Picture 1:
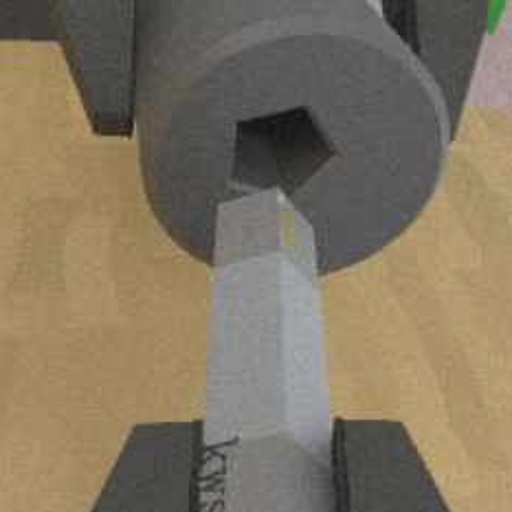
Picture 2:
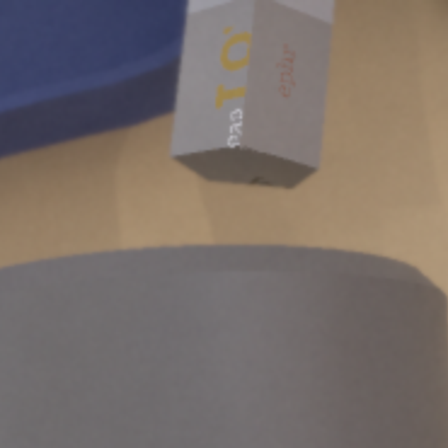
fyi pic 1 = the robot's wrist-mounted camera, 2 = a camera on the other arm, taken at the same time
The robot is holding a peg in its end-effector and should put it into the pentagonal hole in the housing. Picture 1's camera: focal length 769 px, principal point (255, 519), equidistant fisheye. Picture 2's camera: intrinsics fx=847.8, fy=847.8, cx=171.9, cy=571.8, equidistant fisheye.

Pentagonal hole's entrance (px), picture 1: (280, 155)
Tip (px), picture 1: (261, 228)
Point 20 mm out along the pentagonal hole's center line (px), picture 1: (312, 236)
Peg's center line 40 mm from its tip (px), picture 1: (263, 467)
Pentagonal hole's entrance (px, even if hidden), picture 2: (210, 285)
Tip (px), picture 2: (245, 168)
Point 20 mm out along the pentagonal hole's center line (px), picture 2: (195, 57)
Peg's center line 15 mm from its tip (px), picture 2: (261, 19)
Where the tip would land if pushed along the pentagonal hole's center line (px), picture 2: (254, 291)
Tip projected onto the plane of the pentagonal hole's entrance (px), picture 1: (247, 185)
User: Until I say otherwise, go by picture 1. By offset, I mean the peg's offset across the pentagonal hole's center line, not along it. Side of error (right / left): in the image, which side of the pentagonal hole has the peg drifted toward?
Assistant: Left
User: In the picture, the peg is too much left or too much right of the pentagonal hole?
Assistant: Too much left
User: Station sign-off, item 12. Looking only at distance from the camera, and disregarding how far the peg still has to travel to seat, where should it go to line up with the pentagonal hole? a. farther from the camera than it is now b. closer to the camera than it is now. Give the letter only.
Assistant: b
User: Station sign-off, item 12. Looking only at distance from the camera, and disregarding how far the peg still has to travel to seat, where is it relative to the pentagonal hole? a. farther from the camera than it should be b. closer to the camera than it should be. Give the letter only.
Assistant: a
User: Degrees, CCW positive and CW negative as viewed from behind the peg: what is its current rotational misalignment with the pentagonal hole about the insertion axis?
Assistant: 8°
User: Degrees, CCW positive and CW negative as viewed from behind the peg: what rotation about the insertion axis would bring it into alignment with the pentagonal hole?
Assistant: -8°
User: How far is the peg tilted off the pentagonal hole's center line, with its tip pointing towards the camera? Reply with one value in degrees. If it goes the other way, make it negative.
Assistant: -4
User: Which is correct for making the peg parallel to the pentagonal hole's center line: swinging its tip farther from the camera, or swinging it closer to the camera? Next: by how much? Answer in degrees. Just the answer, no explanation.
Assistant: Closer, 4°
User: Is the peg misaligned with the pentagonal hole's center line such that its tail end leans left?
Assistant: Yes
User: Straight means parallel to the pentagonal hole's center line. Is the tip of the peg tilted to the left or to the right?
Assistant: The tip is tilted to the right.
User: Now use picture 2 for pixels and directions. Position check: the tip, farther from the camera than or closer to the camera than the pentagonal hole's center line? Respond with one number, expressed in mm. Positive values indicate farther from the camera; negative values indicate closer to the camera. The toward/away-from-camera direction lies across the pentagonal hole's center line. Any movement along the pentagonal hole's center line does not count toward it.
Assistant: 5
